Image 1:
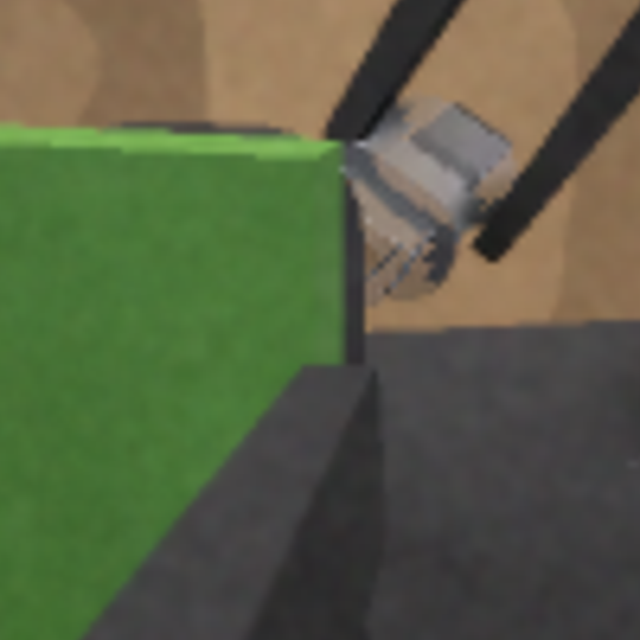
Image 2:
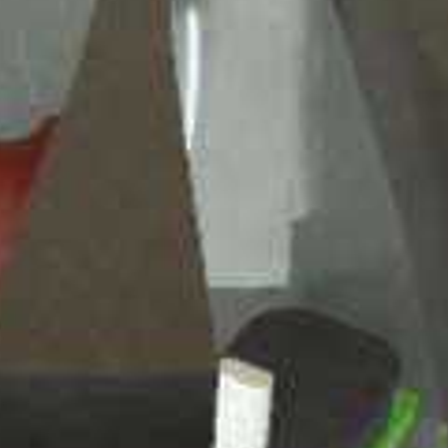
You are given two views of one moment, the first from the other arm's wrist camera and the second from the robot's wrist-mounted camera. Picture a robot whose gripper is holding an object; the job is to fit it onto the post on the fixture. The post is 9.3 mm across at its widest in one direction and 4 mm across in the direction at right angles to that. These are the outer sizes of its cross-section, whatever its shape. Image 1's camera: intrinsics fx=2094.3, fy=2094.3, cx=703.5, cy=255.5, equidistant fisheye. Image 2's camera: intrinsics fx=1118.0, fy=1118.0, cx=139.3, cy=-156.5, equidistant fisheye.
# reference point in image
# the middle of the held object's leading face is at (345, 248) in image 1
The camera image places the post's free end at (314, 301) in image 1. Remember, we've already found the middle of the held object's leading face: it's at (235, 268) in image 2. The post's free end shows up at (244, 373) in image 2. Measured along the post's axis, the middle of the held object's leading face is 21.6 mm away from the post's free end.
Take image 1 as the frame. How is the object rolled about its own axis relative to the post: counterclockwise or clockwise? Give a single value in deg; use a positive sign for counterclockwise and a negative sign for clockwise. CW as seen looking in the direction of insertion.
+34

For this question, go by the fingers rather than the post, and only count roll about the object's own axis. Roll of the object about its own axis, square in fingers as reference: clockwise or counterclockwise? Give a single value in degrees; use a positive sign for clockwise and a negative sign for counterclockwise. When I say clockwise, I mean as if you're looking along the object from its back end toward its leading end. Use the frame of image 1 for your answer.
0

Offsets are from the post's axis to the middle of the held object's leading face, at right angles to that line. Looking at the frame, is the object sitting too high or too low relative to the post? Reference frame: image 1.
Too high
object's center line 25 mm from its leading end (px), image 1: (393, 206)
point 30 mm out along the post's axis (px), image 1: (379, 242)
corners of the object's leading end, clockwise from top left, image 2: (184, 249), (282, 247), (289, 286), (186, 289)
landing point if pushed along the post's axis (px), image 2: (228, 372)
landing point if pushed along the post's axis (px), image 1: (295, 291)
